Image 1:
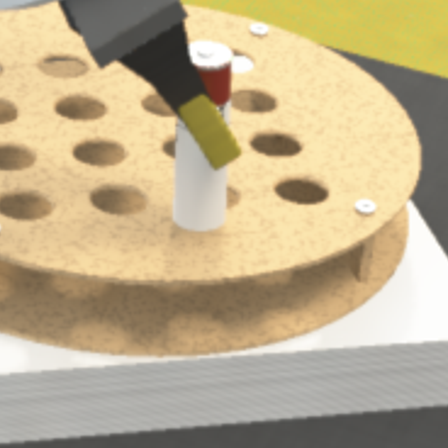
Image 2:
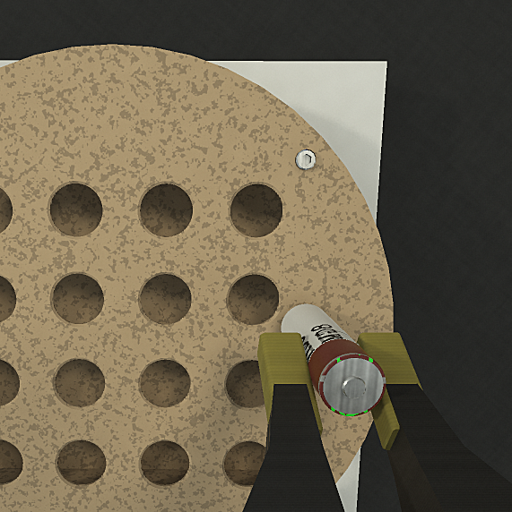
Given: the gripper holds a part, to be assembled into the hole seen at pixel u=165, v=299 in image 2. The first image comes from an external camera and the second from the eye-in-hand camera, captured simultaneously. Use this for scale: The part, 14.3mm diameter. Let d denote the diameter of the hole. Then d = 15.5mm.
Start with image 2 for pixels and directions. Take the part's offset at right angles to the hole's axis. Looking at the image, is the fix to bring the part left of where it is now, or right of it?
The fix is to bring it left.
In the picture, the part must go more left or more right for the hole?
More left
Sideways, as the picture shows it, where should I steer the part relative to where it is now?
Further left
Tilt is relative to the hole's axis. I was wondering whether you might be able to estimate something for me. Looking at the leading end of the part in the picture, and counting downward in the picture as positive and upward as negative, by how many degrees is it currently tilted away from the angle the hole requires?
-3°
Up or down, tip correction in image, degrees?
Down 3°
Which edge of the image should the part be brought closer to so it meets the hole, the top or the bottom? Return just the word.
top
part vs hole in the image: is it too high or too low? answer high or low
low
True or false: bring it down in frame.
False
